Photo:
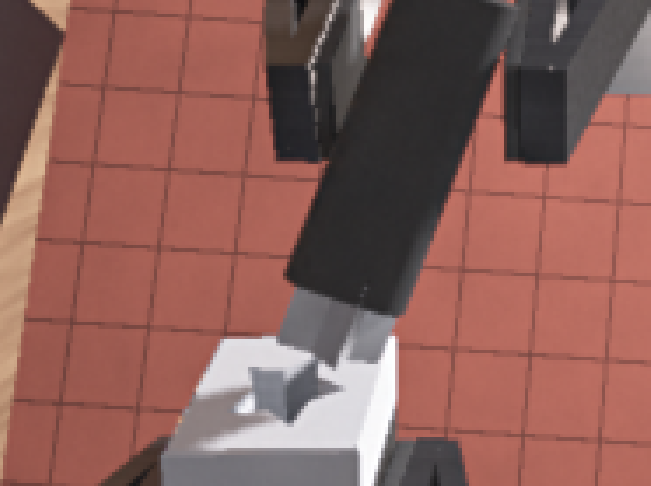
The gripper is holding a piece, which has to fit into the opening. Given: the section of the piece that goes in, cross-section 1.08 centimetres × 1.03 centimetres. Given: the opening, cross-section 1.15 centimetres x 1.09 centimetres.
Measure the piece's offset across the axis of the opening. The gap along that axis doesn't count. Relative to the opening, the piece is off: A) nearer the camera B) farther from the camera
A

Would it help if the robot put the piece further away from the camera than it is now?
Yes

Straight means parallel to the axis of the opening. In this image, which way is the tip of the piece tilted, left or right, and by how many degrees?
Left, 23 degrees

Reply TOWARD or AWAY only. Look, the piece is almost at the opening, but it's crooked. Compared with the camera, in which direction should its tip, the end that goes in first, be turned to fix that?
AWAY

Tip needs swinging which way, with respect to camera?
Away from the camera.

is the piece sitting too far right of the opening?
yes
